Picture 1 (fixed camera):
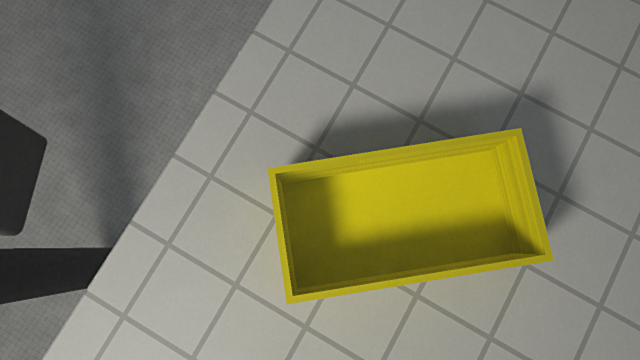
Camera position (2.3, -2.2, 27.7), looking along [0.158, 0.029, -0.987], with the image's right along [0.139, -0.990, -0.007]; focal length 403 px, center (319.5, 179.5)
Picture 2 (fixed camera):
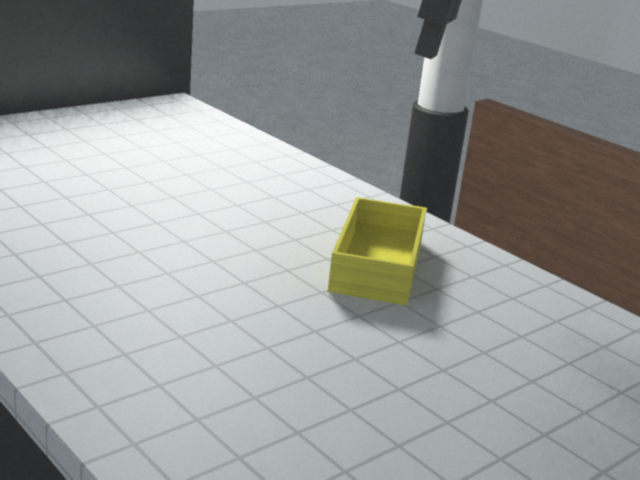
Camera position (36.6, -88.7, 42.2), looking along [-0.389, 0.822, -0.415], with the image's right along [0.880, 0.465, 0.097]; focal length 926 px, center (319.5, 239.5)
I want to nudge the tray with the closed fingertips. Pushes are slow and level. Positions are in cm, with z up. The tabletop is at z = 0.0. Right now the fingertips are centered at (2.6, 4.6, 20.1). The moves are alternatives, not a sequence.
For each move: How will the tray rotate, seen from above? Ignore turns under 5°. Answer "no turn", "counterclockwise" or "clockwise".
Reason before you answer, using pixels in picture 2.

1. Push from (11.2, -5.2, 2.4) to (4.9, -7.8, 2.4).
Center of mass: (379, 252)
Path: (442, 256) to (377, 248)
Looking along the push, its line passes 0.9 cm left of the center of mass.
Pushing on the left turns it clockwise.
Answer: clockwise

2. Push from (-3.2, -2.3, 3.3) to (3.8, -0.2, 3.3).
Center of mass: (379, 252)
Path: (332, 204) to (397, 214)
Looking along the push, its line passes 6.7 cm left of the center of mass.
Pushing on the left turns it clockwise.
Answer: clockwise

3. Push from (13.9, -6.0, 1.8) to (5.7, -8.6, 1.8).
Center of mass: (379, 252)
Path: (464, 272) to (380, 258)
Looking along the push, its line passes 1.9 cm left of the center of mass.
Pushing on the left turns it clockwise.
Answer: clockwise

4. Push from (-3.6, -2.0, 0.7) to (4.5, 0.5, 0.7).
Center of mass: (379, 252)
Path: (327, 223) to (402, 236)
Looking along the push, its line passes 7.1 cm left of the center of mass.
Pushing on the left turns it clockwise.
Answer: clockwise

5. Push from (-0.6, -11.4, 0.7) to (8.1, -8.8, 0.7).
Center of mass: (379, 252)
Path: (312, 260) to (399, 275)
Looking along the push, its line passes 2.8 cm right of the center of mass.
Pushing on the right turns it counterclockwise.
Answer: counterclockwise

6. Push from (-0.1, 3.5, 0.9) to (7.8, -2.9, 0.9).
Center of mass: (379, 252)
Path: (377, 215) to (418, 253)
Looking along the push, its line passes 5.0 cm left of the center of mass.
Pushing on the left turns it clockwise.
Answer: clockwise
